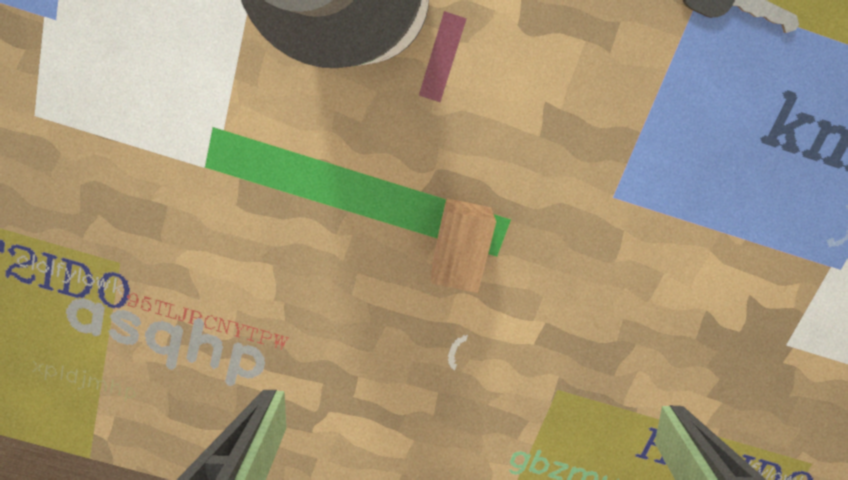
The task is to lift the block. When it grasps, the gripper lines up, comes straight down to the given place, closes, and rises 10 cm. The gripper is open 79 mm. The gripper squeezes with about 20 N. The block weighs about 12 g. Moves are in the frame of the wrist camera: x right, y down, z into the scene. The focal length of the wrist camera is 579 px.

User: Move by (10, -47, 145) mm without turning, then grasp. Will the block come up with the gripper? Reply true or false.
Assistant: true

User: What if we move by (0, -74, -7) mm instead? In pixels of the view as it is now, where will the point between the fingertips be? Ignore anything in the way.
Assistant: (474, 58)
